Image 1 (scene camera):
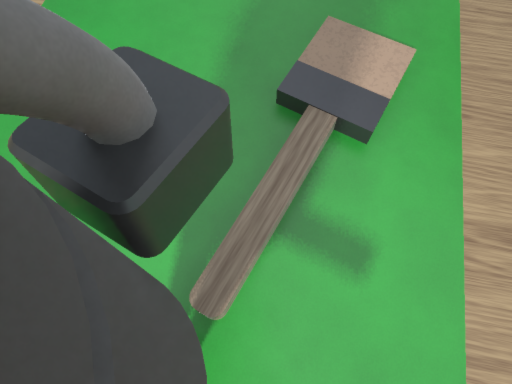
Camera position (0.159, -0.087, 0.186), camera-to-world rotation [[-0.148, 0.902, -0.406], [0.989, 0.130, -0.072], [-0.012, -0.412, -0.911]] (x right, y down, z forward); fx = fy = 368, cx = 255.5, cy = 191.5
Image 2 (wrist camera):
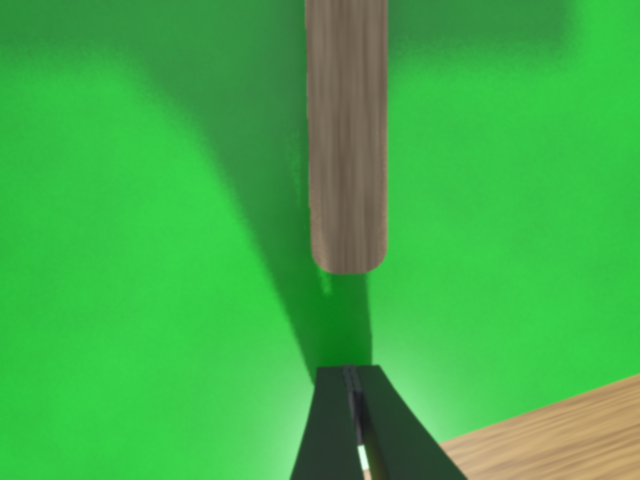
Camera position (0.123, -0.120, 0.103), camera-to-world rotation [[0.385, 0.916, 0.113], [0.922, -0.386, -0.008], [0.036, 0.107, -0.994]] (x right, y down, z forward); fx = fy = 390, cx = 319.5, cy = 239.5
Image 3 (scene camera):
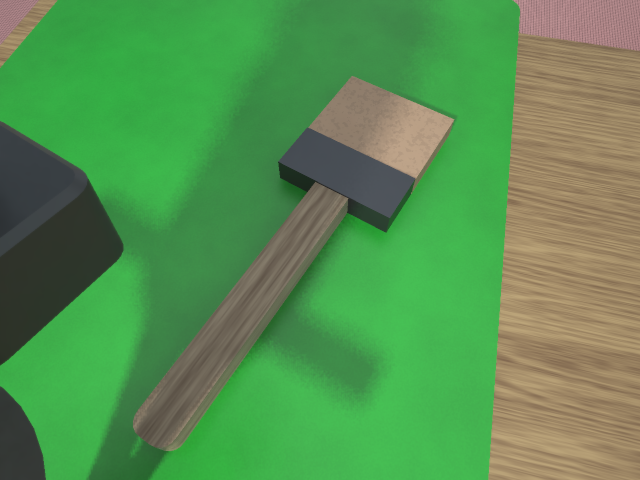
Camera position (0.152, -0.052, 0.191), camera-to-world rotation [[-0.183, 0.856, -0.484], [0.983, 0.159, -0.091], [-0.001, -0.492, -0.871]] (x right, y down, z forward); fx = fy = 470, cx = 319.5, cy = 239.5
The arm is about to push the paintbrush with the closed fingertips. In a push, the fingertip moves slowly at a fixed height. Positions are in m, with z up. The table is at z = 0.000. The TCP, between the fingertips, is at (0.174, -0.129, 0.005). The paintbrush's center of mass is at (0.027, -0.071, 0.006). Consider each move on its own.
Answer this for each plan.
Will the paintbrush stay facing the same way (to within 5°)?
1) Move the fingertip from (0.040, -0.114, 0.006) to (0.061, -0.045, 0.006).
No.
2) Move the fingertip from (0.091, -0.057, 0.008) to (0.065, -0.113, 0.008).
No.
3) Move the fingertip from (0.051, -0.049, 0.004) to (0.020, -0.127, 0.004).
No.
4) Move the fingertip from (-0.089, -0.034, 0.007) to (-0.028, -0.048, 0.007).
Yes.
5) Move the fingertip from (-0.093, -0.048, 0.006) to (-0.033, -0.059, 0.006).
Yes.
